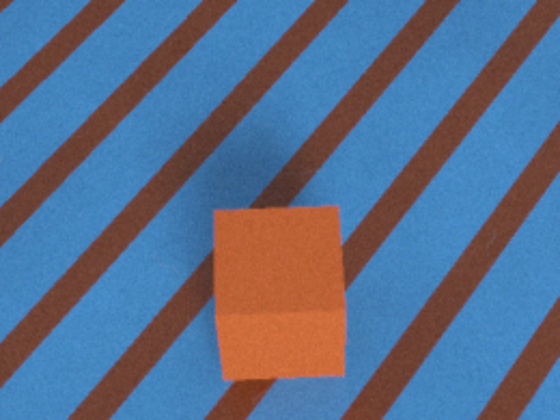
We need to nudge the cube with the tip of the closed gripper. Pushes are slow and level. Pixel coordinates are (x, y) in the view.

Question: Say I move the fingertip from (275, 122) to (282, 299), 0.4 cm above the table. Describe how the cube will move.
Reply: It slides along with almost no turn.
